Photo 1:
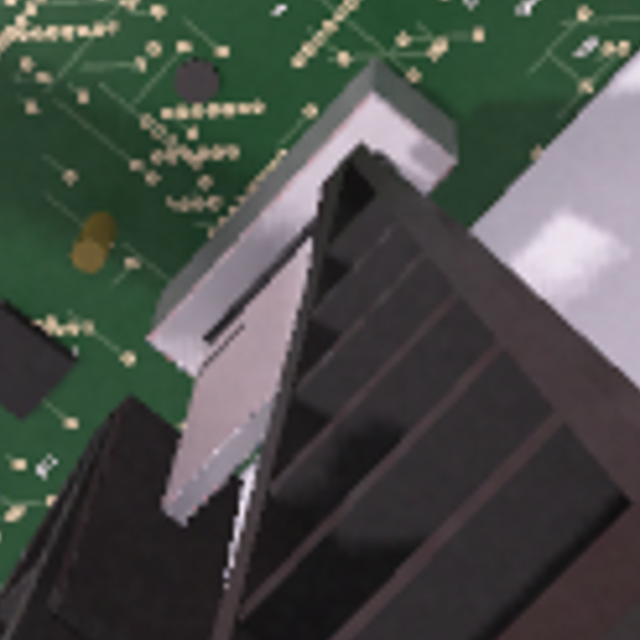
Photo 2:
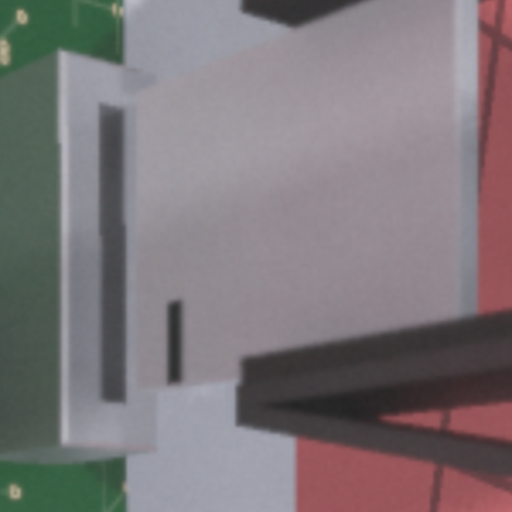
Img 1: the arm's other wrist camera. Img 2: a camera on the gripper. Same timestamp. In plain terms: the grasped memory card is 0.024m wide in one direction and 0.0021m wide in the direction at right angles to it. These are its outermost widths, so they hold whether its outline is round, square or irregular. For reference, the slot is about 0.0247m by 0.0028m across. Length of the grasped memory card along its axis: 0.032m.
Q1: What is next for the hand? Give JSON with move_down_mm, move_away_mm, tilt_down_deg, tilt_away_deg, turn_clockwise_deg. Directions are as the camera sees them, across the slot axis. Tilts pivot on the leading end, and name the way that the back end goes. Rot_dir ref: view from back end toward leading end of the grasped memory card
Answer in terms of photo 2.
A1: {"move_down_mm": 0.1, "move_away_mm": 0.0, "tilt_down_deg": 0, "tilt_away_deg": 0, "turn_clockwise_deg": 0}
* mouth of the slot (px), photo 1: [299, 253]
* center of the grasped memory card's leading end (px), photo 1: [298, 267]
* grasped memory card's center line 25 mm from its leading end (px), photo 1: [279, 374]
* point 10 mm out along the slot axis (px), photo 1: [293, 290]
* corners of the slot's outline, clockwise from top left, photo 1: [376, 147], [399, 166], [225, 356], [202, 338]
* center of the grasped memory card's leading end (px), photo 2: [145, 243]
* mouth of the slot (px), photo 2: [112, 254]
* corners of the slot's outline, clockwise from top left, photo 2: [99, 102], [124, 108], [126, 404], [100, 401]
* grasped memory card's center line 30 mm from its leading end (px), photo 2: [444, 159]
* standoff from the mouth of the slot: 4.1 mm
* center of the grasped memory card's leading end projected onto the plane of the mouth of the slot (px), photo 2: [112, 252]
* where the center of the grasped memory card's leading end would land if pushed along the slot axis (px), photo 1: [300, 253]
